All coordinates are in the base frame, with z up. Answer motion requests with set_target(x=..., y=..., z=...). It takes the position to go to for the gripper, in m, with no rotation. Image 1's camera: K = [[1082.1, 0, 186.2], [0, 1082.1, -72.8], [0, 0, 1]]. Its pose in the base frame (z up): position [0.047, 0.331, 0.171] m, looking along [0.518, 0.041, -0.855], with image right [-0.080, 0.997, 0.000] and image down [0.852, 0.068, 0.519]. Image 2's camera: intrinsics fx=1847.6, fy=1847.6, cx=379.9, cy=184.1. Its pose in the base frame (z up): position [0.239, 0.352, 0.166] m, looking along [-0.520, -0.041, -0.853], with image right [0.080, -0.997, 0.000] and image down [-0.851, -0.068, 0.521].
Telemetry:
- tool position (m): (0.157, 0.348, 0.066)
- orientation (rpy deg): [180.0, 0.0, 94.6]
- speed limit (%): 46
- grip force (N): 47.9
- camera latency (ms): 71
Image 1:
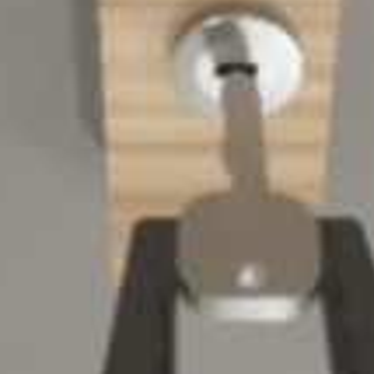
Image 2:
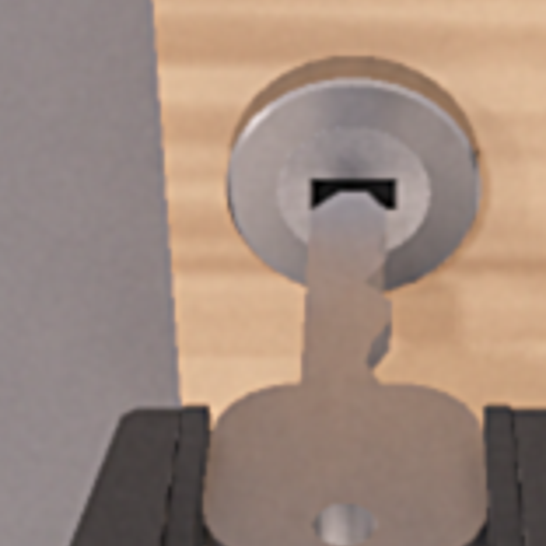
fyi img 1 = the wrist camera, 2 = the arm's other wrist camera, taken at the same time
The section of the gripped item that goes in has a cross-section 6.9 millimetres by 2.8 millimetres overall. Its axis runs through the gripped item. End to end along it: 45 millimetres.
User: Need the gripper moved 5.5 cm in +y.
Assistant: set_target(x=0.157, y=0.403, z=0.066)
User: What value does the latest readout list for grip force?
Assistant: 47.9 N
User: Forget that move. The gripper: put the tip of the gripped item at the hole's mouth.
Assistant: set_target(x=0.157, y=0.348, z=0.064)
